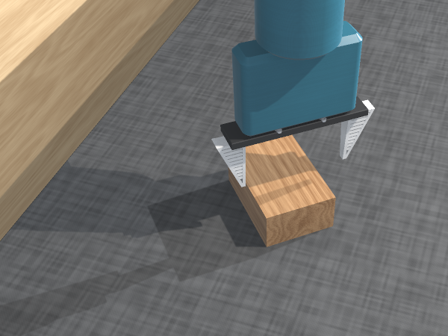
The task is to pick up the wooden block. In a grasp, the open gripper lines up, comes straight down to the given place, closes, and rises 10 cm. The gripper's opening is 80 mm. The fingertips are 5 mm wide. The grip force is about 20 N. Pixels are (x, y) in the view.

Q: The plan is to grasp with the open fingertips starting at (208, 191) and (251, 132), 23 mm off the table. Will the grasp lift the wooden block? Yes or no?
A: No
